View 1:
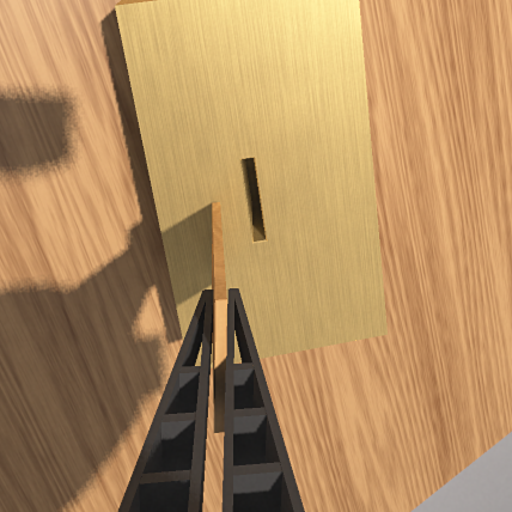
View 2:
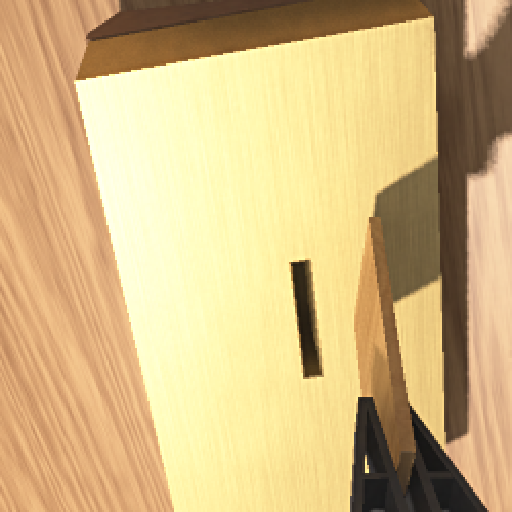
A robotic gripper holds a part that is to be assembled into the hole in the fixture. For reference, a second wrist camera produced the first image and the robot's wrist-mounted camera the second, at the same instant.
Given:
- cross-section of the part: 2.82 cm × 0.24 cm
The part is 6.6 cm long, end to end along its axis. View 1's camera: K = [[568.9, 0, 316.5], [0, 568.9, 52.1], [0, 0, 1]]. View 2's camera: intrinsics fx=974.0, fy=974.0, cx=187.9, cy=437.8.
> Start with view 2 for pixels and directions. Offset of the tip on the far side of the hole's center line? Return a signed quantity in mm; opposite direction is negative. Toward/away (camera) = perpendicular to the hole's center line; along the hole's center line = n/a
-9.6
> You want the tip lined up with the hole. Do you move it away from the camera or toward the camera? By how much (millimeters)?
away, 9.6 mm
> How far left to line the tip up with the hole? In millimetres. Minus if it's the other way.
15.4
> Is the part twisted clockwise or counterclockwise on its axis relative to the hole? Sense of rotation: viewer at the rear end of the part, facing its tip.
clockwise
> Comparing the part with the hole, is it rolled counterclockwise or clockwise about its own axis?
clockwise
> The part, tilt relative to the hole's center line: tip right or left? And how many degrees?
right, 6°
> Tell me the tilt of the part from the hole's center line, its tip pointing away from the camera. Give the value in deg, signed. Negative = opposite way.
-11
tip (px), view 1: [215, 245]
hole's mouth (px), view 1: [253, 201]
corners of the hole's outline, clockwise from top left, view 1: [240, 160], [253, 158], [266, 240], [253, 242]
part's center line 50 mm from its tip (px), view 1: [218, 327]
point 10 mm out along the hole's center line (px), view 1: [254, 217]
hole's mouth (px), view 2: [307, 321]
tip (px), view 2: [366, 271]
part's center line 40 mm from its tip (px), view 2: [382, 401]
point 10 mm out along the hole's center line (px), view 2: [311, 343]
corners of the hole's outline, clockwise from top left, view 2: [291, 263], [309, 260], [322, 375], [304, 377]
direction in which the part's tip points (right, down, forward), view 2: [0.05, -0.73, 0.68]
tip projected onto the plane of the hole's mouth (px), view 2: [364, 265]
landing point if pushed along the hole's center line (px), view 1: [216, 240]
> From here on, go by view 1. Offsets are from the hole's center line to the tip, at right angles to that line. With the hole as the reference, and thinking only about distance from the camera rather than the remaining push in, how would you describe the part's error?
Further from the camera than the target
